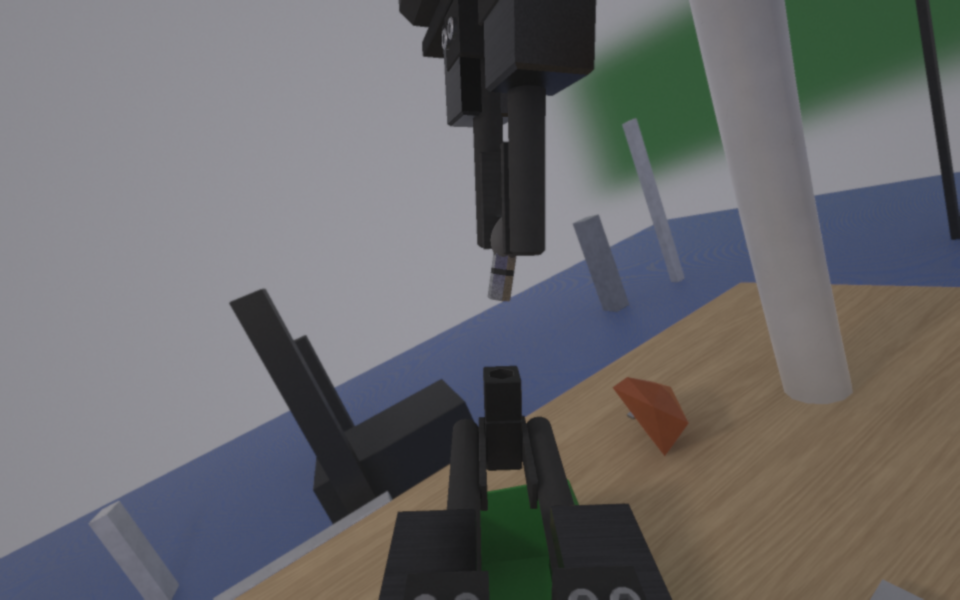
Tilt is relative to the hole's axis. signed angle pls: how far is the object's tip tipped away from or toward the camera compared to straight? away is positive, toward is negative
-5°
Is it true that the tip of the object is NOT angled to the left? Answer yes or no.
no
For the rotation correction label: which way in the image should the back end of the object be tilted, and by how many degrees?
Left, 9°
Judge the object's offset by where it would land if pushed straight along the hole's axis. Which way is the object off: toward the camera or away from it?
Away from the camera, 2.3 mm.
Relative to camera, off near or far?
Far
